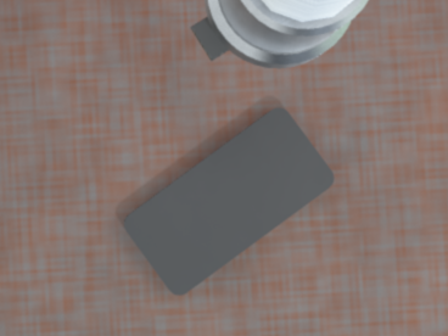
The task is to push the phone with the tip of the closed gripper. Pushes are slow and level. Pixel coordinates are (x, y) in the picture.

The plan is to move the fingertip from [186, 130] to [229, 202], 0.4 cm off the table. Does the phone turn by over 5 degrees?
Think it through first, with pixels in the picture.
In the picture, it goes mostly down.
The center of mass is at [228, 201].
The push's line passes through the center of mass.
Pushing down, through the center of mass, slides it with almost no turn.
Answer: No.
